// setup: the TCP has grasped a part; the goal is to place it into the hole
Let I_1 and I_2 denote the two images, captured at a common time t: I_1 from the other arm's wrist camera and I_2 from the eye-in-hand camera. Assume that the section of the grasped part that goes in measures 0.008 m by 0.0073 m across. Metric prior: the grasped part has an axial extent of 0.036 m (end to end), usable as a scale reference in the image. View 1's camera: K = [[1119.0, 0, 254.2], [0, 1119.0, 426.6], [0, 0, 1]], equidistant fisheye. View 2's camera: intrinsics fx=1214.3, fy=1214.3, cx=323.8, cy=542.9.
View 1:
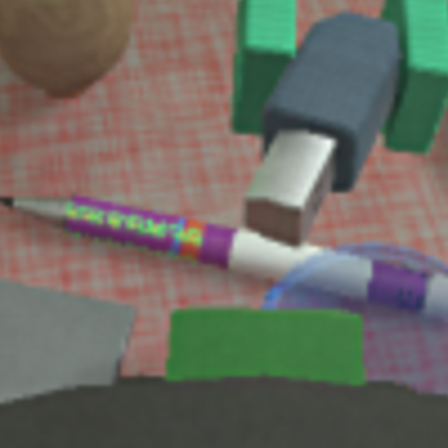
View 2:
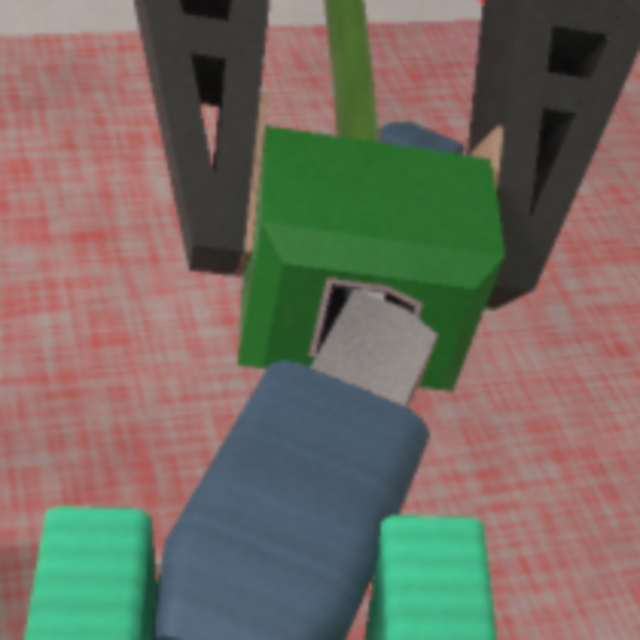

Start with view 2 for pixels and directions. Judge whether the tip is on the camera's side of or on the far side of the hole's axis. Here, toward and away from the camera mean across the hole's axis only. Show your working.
View 2: tip at [386, 341], hole at [366, 324]
View 1: tip at [271, 221], hole at [266, 336]
Let g be the gap along the axis, d the offset away from view 2's camera, and s the offset to the right in view 2
s ≈ 1.7 mm
In view 2 it looks 1.4 mm out along the axis: 0.69 g + 0.72 d - 0.01 s = 1.4
In view 1 it looks 13.7 mm out along the axis: 0.83 g - 0.54 d + 0.13 s = 13.7
Solving: g = 10.8 mm, d = -8.4 mm
=> camera's side

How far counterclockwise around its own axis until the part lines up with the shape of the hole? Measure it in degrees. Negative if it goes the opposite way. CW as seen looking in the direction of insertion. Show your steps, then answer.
Across its tip, its midline runs from [344, 324] to [429, 358]
Matched to the hole, that would run from [344, 324] to [429, 357]
So it's rolled about 1° clockwise
=> +1

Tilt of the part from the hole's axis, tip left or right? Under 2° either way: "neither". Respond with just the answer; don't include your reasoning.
right

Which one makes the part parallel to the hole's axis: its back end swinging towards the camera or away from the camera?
away
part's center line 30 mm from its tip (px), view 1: [353, 63]
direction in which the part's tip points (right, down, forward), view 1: [-0.37, 0.82, -0.44]
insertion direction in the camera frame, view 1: [-0.03, 0.87, -0.49]
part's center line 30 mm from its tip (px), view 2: [245, 622]
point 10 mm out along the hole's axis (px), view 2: [368, 405]
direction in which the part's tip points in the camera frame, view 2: [0.34, -0.71, 0.62]
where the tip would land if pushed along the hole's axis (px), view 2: [382, 251]
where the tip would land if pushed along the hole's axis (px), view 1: [270, 294]
